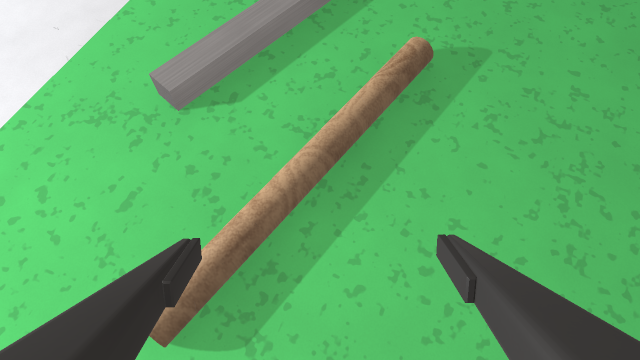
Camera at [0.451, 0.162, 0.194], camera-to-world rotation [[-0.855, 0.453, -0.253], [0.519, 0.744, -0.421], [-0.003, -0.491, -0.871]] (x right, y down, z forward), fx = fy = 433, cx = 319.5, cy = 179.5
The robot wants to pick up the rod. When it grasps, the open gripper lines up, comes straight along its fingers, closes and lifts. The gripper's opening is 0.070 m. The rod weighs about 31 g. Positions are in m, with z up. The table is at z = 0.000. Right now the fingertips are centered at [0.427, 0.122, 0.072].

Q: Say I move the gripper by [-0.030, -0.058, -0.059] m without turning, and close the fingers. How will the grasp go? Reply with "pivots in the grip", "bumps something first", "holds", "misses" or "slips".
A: slips
